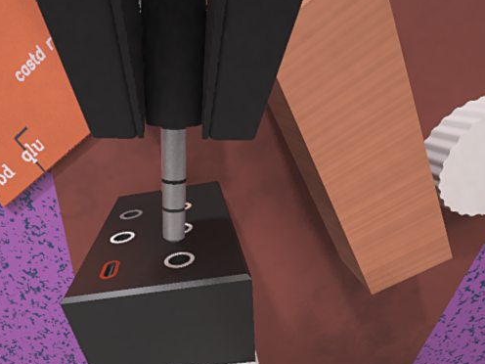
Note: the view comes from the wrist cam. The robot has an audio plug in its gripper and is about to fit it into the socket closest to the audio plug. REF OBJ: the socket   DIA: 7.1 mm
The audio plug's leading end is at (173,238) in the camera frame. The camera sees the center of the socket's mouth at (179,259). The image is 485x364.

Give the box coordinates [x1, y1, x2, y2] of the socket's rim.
[168, 254, 190, 265]

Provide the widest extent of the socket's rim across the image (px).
23 px

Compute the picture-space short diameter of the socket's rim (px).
11 px

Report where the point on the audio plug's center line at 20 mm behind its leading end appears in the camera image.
(173,167)

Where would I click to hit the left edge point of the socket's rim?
(168,261)

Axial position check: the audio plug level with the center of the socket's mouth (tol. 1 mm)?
No

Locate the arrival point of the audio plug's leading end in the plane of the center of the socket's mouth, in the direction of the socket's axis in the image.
(178,263)

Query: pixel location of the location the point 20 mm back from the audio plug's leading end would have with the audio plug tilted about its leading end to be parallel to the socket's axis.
(160,168)

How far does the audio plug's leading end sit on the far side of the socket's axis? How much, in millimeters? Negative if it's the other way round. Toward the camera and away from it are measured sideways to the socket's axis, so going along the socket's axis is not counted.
-2.6

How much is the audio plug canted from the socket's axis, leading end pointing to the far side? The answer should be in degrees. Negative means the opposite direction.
+1

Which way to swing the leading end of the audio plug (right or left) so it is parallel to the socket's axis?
Right

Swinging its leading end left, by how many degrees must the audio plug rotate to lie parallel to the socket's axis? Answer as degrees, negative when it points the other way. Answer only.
-10
